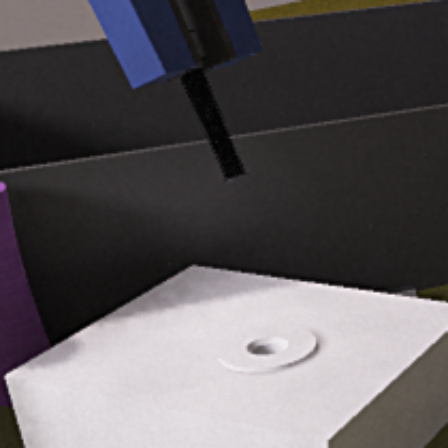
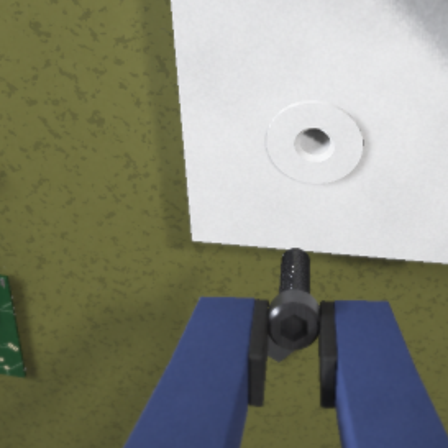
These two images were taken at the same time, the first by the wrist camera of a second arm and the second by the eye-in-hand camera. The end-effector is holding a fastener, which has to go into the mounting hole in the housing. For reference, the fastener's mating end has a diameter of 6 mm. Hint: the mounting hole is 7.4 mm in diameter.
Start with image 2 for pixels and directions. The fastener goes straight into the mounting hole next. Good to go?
No. Tilt the fastener's rear end 2° left and 22° farther from the camera, pivoting on its tip. Move the fastener 0.7 mm right and 0.7 mm farther from the camera. Then guide it straight in.
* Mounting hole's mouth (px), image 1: (267, 346)
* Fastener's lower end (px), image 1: (236, 178)
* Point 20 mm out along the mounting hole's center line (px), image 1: (254, 265)
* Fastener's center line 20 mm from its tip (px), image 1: (197, 87)
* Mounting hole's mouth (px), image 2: (314, 145)
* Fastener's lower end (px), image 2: (295, 260)
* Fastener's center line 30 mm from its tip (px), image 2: (293, 325)
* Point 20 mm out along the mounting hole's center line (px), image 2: (307, 199)
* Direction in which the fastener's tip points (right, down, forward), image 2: [0.00, -0.47, 0.88]
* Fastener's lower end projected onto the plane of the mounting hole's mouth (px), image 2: (311, 142)
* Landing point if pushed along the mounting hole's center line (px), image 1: (262, 346)
